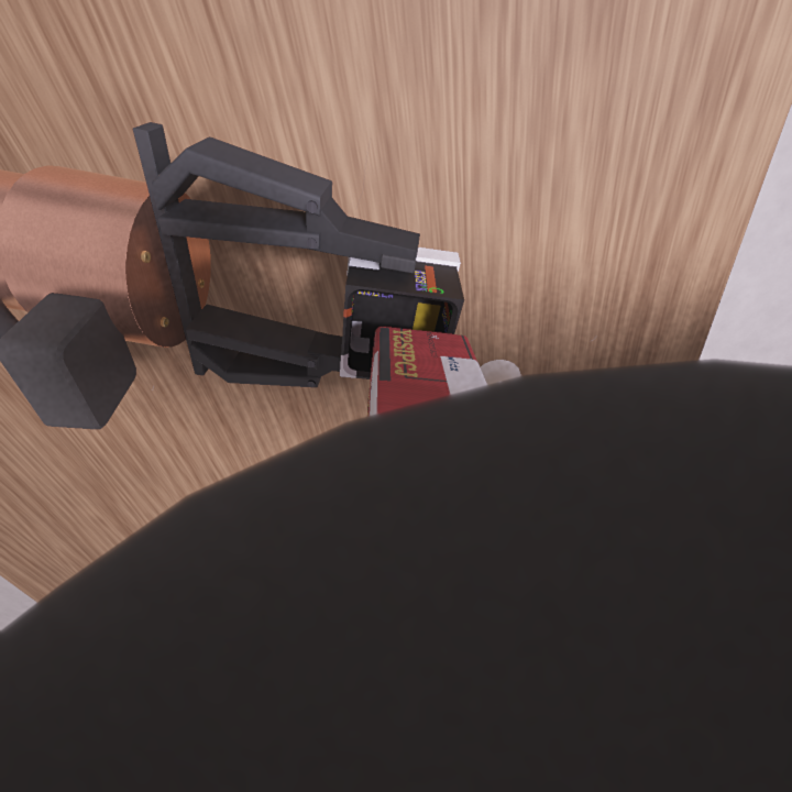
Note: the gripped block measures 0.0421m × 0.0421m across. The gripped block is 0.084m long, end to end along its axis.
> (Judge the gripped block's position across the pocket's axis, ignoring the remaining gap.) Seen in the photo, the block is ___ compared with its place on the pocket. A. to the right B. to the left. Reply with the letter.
A
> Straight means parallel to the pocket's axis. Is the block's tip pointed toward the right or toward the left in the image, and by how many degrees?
Toward the left, 2.0°
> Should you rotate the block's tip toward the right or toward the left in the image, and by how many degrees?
Toward the right, 2.0°
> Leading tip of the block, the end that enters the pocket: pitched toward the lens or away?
Away
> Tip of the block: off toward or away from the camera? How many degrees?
Away, 11.1°
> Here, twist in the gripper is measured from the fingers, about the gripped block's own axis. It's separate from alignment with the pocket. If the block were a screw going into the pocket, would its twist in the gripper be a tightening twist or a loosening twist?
It would be a tightening twist of 7.3 degrees.
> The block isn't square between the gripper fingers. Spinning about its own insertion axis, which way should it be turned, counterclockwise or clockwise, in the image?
counterclockwise
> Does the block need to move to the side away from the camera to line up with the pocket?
No
